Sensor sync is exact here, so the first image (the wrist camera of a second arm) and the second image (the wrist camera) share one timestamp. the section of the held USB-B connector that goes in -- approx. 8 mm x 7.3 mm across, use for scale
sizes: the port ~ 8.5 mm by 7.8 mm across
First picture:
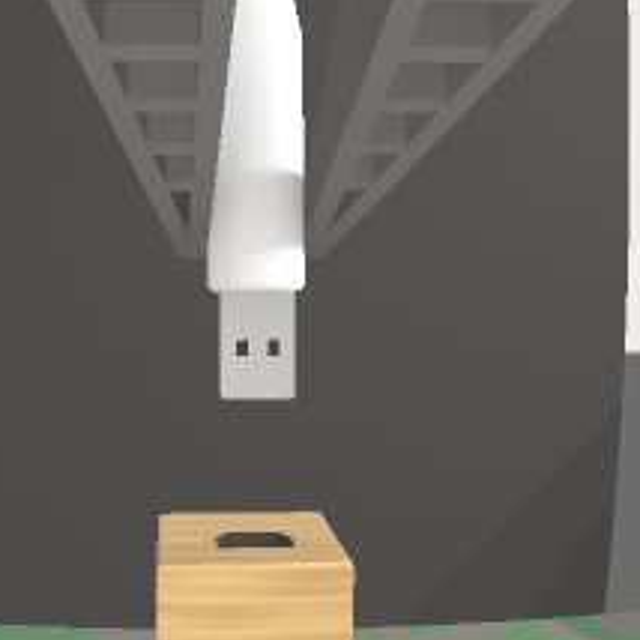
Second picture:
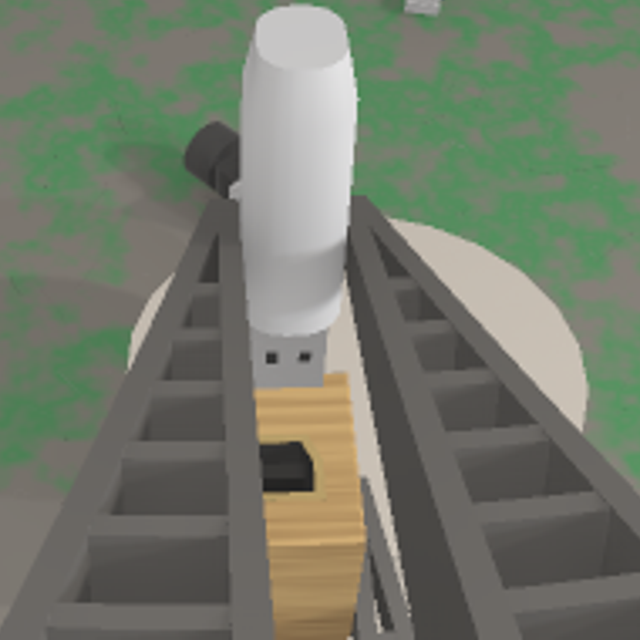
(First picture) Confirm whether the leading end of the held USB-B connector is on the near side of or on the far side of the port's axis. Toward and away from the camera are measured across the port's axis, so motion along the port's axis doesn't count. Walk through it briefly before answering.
The first picture: tip at (255,396), port at (253,540)
The second picture: tip at (284,365), port at (277,467)
Let g be the gap along the axis, d the offset away from the first picture's camera, and s the offset to the right in the first picture
s ≈ 0.1 mm
In the first picture it looks 16.3 mm out along the axis: 0.97 g + 0.23 d = 16.3
In the second picture it looks 12.0 mm out along the axis: 0.58 g + 0.82 d + 0.01 s = 12.0
Solving: g = 16.0 mm, d = 3.3 mm
=> far side
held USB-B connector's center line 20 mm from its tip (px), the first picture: (255,219)
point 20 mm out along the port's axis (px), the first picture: (254,363)
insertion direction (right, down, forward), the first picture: [0.00, 1.00, -0.08]
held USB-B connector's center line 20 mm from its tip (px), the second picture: (291,243)
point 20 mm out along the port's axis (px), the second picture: (284,365)
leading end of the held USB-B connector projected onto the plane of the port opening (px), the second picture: (279,446)
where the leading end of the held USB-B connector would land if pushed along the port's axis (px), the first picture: (254,533)
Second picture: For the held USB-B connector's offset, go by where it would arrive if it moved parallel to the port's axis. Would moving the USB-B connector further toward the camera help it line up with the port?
Yes
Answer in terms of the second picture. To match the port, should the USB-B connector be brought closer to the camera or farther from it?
Closer
